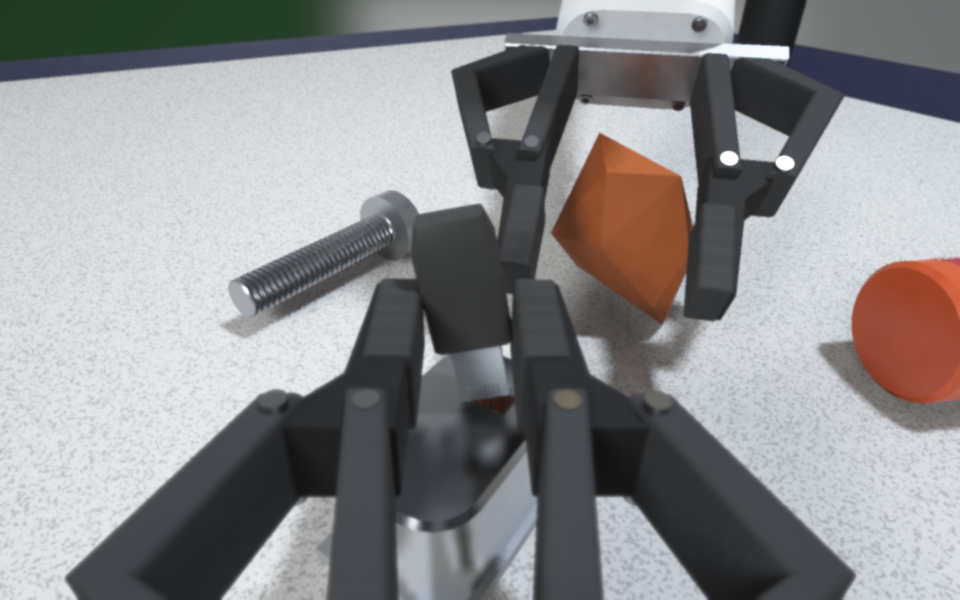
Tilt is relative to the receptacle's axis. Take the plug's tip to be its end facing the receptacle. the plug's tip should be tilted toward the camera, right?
no
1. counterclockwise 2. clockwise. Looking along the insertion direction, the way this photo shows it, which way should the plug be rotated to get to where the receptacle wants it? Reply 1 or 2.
2
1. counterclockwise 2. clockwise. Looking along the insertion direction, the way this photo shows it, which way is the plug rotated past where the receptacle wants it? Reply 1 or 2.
1
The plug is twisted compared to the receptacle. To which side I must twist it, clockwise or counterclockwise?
Clockwise
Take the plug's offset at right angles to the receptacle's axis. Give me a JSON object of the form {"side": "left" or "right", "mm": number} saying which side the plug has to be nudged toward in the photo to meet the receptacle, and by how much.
{"side": "right", "mm": 1}
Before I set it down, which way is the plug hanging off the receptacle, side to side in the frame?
Left
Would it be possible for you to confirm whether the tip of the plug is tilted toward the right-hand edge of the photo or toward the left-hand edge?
It is tilted toward the right-hand edge.
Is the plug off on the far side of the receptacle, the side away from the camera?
No
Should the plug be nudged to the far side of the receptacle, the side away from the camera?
Yes
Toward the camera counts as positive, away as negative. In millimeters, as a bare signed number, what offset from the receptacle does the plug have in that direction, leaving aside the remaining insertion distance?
2
